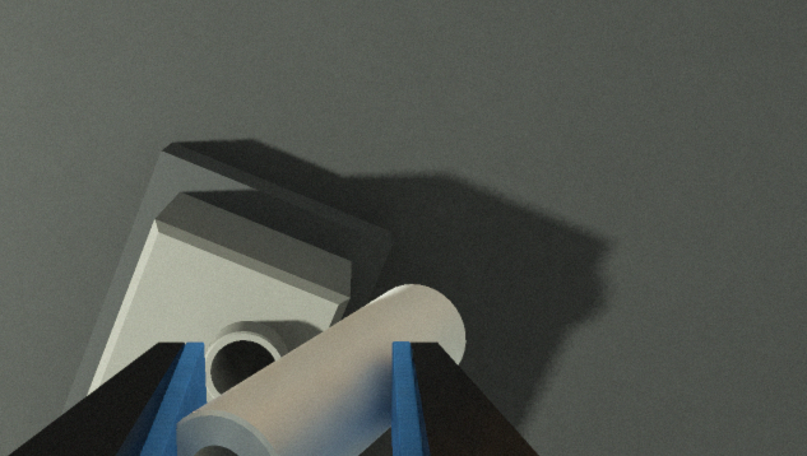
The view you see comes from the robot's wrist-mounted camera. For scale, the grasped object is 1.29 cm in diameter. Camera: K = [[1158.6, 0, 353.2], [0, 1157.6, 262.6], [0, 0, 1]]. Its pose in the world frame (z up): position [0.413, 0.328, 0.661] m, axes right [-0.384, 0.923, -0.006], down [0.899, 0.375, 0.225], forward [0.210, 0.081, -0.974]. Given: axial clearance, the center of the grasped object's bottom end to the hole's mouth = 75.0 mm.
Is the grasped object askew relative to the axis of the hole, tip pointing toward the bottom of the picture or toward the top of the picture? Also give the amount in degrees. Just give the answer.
Up, 1°

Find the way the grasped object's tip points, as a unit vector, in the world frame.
[-0.17, 0.37, -0.91]

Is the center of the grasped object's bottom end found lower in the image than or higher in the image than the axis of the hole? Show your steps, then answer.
Tip at (416, 334), hole at (244, 372)
Gap along the axis ≈ 75.0 mm
Pushed straight in, it lands at (398, 221)
Its miss has a component of 151.6 px toward the top of the picture
Scale that way ≈ 5.04 px/mm
Offset = 151.6 / 5.04 = 30.1 mm
So: Higher

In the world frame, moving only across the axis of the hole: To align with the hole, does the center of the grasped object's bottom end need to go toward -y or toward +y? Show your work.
Move to the right ≈ -29.7 mm, along [-0.38, 0.92, 0.00]
Move toward the bottom of the picture ≈ 30.1 mm, along [0.92, 0.38, 0.00]
y: -29.7 × 0.92 + 30.1 × 0.38 = -15.9 mm
So: -y

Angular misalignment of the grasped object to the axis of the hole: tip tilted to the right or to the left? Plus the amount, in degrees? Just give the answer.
Right, 24°

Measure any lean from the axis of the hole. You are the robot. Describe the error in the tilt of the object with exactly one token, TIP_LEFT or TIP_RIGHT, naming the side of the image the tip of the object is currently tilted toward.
TIP_RIGHT

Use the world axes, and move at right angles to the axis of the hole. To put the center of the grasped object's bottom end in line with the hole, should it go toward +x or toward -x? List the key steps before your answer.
Move to the right ≈ -29.7 mm, along [-0.38, 0.92, 0.00]
Move toward the bottom of the picture ≈ 30.1 mm, along [0.92, 0.38, 0.00]
x: -29.7 × -0.38 + 30.1 × 0.92 = 39.0 mm
So: +x

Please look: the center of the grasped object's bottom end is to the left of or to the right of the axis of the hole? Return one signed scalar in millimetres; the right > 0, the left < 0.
29.7
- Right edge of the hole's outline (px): (278, 372)
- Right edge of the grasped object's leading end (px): (465, 340)
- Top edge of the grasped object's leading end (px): (417, 284)
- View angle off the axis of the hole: 19°
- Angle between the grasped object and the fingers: 24°
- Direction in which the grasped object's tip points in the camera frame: [0.41, -0.22, 0.88]
